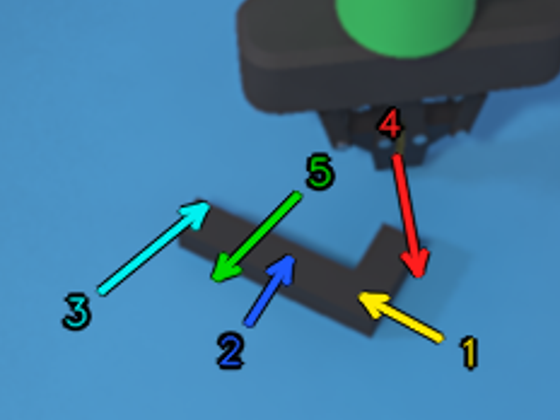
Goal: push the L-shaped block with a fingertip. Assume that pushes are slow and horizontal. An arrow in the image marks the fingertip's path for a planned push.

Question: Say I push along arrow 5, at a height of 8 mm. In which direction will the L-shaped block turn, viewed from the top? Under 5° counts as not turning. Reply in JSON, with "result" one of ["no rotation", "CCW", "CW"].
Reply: {"result": "CCW"}
